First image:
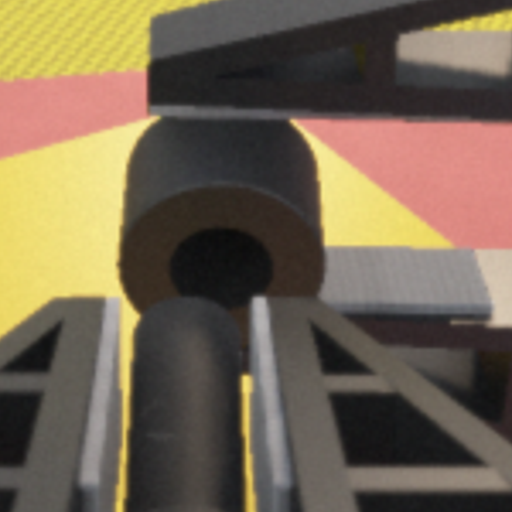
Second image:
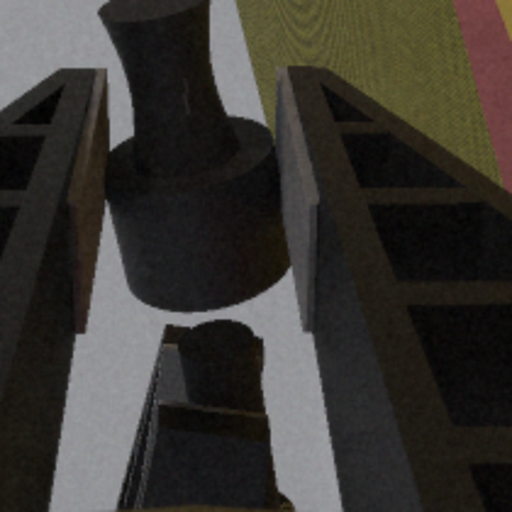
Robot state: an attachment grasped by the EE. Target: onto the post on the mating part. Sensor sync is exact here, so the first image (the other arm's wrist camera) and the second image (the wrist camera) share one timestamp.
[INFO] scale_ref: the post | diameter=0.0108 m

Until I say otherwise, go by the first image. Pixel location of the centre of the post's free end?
(186, 340)

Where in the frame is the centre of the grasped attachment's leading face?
(221, 269)

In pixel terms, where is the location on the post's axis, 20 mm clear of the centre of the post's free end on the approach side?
(186, 228)

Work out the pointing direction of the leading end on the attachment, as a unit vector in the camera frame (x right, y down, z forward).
[-0.01, 0.63, -0.78]

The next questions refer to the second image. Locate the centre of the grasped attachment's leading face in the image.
(210, 265)

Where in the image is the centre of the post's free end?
(215, 340)

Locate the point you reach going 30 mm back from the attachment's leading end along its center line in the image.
(165, 55)

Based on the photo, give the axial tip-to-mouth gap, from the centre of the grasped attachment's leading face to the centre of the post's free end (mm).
14 mm

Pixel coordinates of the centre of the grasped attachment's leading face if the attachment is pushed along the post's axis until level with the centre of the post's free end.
(224, 354)

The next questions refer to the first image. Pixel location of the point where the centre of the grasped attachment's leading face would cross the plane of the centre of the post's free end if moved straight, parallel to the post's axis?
(223, 350)

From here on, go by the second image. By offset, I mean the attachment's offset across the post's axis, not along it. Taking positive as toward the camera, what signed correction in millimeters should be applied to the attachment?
-4 mm

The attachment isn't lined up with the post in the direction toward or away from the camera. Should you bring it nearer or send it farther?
Farther

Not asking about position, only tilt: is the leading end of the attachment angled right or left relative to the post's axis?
Right

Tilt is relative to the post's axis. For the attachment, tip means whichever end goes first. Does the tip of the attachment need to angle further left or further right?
Further left
